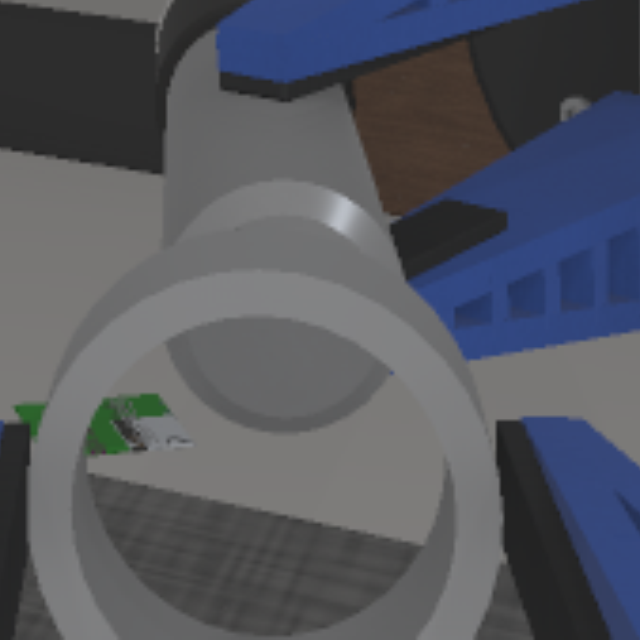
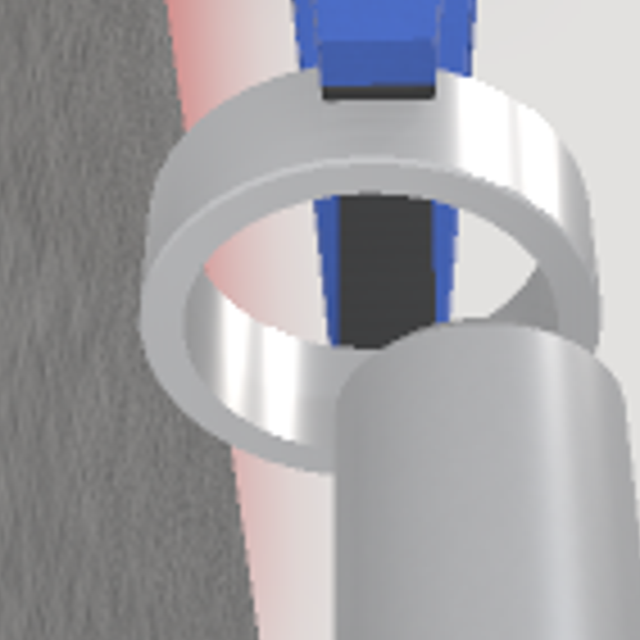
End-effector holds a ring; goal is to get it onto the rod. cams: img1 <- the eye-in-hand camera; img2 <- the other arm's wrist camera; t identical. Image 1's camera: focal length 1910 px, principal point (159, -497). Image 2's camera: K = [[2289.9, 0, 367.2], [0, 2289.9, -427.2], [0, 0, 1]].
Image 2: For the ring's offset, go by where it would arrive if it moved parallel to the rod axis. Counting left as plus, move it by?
-7.1 mm
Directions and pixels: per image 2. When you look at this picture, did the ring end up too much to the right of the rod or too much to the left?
left
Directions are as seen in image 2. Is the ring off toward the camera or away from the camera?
away from the camera
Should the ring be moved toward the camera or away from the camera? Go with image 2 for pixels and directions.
toward the camera
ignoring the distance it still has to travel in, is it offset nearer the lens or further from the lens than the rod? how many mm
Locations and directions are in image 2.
further from the lens, 1.9 mm
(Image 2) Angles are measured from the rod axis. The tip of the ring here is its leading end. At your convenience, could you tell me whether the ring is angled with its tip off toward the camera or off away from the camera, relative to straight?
Toward
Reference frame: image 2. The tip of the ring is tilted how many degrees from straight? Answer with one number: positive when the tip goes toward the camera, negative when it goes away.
+3°
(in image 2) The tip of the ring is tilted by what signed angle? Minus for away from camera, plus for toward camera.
+3°
